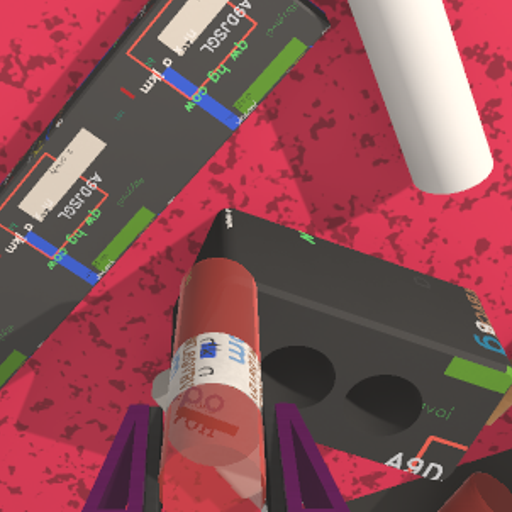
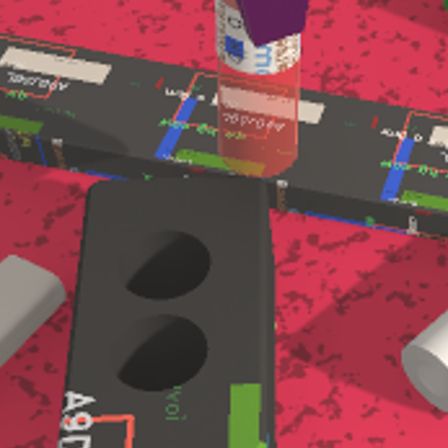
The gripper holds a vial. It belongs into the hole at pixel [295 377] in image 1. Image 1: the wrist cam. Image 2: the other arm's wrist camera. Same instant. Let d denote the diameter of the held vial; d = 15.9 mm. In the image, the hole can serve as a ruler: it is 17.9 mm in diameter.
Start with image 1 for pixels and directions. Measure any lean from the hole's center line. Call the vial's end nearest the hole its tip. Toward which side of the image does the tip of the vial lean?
Right

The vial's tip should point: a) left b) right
a

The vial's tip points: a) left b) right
b

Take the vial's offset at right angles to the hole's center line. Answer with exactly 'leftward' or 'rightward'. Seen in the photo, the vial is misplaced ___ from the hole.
leftward

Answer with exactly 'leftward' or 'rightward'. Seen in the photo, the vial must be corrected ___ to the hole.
rightward

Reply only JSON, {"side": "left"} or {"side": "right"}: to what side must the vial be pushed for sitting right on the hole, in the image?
{"side": "right"}

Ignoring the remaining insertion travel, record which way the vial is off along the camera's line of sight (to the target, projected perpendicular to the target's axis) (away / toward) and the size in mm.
Toward, 28.2 mm

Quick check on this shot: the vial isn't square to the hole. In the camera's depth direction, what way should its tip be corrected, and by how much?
Toward the camera, 6°

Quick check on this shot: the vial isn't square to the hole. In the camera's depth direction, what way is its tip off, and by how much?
Away from the camera, 6°

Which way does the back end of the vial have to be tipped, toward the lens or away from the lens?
Away from the lens
